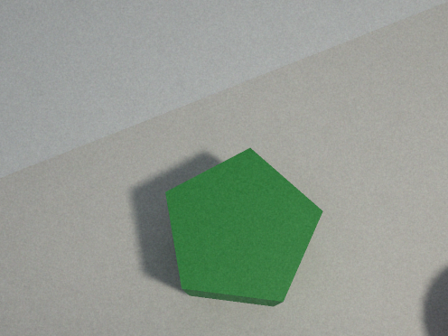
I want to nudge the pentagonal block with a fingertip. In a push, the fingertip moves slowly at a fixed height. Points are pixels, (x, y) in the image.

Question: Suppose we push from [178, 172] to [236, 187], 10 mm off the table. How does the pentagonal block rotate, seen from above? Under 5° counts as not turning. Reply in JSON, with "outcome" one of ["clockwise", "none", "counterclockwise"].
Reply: {"outcome": "clockwise"}
